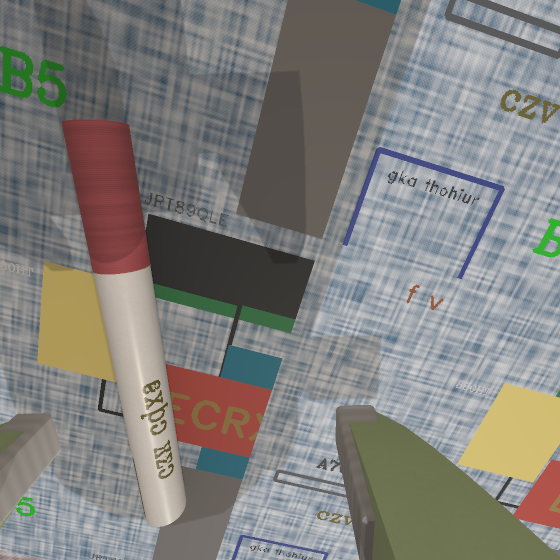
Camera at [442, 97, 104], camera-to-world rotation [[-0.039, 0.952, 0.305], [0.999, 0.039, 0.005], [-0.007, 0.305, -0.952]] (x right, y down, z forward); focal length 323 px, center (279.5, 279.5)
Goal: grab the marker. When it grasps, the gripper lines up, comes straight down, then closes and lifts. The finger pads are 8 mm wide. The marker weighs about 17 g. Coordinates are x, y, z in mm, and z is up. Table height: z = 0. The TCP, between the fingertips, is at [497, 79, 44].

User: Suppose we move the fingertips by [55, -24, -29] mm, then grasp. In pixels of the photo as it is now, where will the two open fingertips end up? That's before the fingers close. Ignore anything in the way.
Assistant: [68, 490] and [242, 487]

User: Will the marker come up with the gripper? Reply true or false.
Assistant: false
